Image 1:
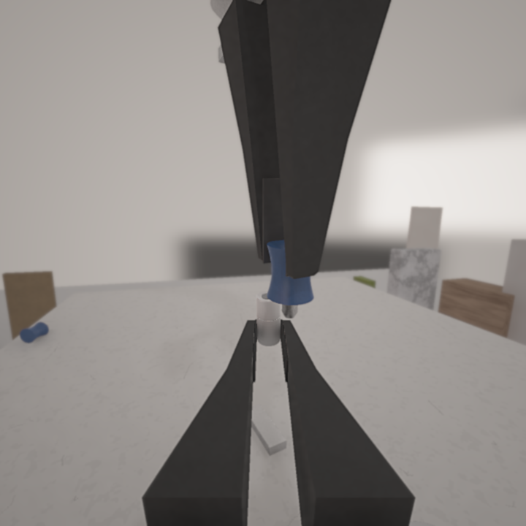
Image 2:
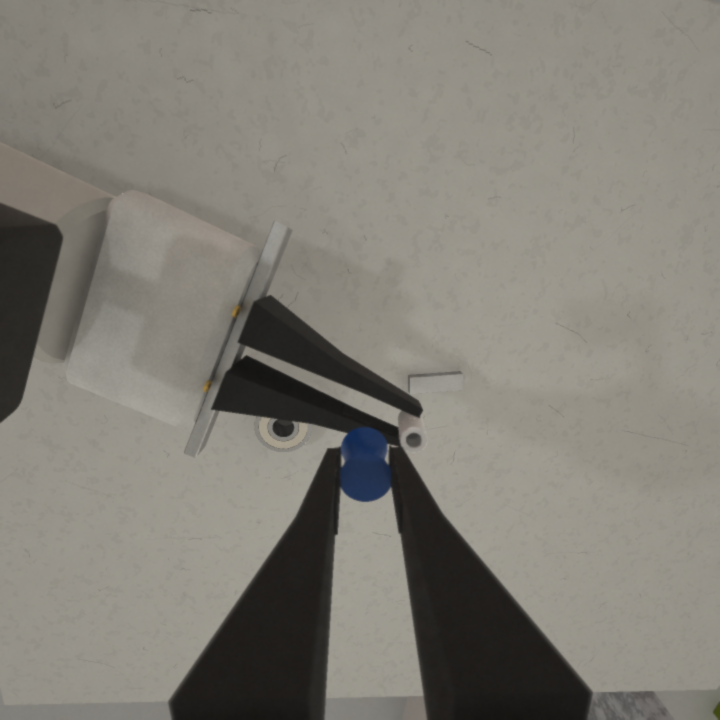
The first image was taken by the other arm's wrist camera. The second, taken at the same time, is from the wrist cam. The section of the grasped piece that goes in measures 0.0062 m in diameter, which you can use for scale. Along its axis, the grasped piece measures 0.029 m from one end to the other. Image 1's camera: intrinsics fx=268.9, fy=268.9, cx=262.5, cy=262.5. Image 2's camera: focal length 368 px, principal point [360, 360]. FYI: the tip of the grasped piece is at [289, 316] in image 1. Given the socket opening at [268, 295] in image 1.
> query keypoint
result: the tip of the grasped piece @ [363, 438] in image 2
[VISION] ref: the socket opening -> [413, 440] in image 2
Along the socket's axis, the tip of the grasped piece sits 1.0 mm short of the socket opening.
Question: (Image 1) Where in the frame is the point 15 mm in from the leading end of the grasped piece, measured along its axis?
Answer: [290, 280]
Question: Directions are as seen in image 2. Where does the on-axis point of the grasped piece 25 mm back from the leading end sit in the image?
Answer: [365, 472]
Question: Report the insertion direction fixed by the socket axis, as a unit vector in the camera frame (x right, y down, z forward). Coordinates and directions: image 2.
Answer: [0.06, -0.21, 0.98]
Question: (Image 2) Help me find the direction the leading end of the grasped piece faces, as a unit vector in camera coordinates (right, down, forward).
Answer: [-0.01, -0.26, 0.96]
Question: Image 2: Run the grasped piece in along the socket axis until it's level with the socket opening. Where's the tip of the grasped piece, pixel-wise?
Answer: [363, 437]
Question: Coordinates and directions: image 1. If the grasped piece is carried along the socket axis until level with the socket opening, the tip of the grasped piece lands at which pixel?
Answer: [289, 318]
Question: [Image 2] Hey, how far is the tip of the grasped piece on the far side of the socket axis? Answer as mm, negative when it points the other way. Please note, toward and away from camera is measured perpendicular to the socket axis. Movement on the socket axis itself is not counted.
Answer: -2
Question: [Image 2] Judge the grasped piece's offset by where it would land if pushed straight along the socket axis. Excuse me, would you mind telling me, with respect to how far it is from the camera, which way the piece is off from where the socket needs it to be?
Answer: Too near the camera
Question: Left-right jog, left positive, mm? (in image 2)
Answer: -20 mm
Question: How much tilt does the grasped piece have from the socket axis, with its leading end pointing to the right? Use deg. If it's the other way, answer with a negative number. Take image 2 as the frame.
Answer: -4
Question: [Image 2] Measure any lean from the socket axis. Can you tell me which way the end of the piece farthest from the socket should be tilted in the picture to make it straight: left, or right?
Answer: Left
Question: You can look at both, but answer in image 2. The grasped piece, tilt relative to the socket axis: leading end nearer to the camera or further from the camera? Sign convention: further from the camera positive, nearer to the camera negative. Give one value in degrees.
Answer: -3
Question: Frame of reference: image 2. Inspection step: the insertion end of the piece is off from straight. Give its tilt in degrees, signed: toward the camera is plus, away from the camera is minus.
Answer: 3°
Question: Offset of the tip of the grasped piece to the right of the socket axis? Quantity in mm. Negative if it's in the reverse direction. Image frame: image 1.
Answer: 9
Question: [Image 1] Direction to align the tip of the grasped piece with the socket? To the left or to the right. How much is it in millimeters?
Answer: left, 9 mm
